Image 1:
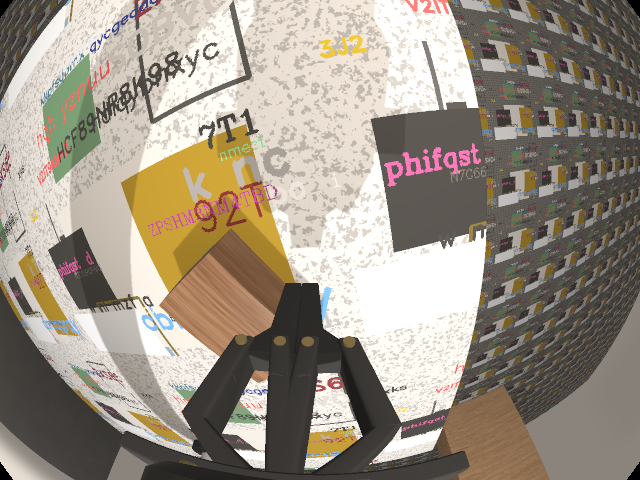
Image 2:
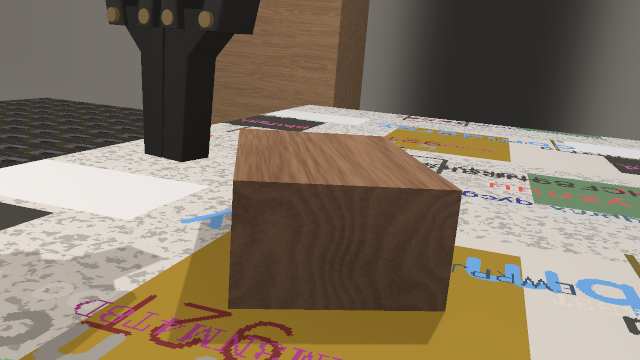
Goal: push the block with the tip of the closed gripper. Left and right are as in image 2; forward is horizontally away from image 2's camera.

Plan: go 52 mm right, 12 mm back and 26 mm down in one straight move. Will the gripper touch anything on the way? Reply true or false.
true
